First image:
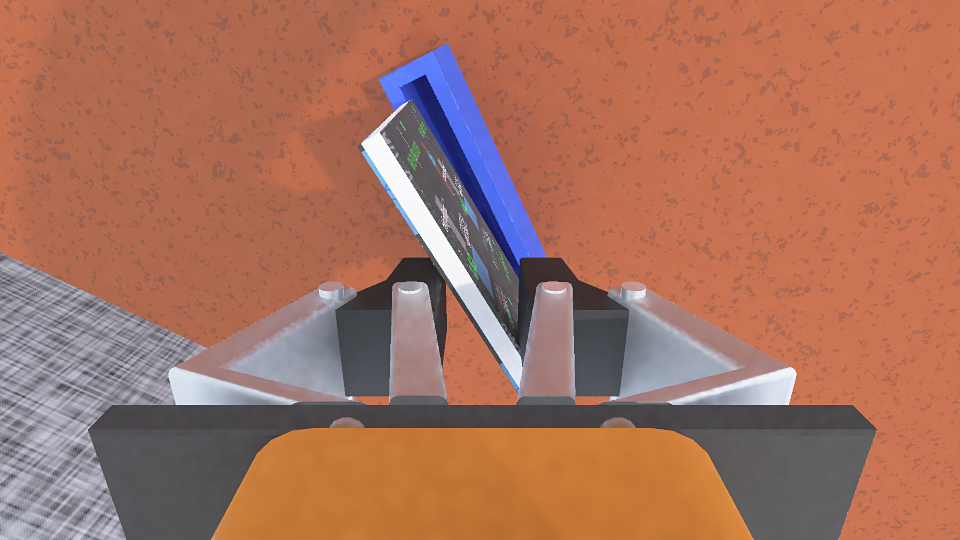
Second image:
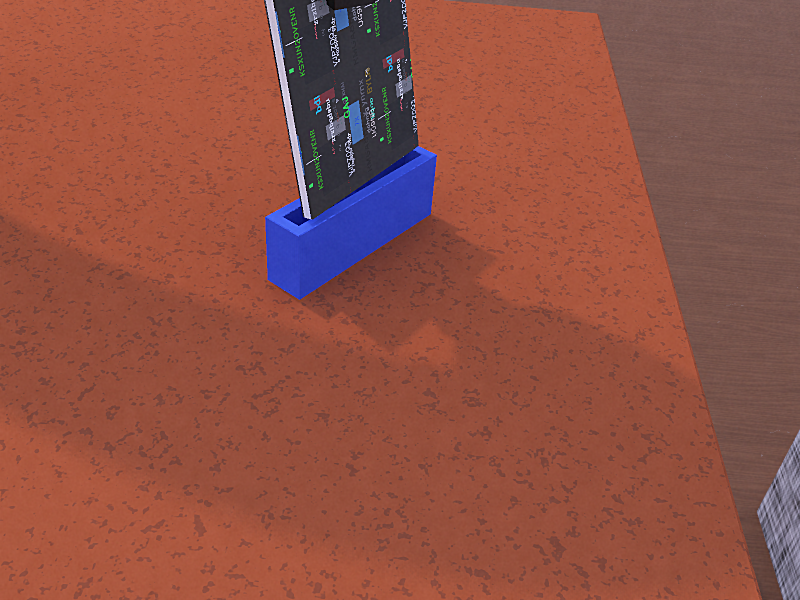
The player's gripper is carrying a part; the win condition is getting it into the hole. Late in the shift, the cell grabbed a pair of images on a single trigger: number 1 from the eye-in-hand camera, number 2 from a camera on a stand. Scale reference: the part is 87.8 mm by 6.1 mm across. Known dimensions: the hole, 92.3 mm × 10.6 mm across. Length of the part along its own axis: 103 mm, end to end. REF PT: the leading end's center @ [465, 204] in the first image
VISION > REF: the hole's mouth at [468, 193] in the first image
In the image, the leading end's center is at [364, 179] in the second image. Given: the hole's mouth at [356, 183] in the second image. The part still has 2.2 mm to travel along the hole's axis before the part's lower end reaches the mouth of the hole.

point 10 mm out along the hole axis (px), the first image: [465, 201]
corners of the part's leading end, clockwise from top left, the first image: [397, 107], [412, 99], [525, 289], [512, 296]
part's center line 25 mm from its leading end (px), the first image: [468, 221]
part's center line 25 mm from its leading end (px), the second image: [358, 133]
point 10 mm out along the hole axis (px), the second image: [356, 166]
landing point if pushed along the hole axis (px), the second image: [364, 183]
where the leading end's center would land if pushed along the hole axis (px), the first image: [466, 203]

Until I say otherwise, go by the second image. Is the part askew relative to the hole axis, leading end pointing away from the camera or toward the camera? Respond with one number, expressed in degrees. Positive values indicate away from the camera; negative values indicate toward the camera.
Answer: -5.8

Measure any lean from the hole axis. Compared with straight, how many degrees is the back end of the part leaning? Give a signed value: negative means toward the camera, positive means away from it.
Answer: +5.8°

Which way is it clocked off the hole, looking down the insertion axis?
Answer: Counterclockwise

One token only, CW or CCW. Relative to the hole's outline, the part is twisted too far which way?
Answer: CCW

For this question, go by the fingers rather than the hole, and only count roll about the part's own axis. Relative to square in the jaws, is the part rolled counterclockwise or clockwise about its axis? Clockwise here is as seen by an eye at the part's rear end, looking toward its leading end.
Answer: counterclockwise

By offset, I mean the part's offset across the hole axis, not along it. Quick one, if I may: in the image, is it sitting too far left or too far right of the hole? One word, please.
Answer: right

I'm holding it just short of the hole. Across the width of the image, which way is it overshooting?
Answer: To the right.

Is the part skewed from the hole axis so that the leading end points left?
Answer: no
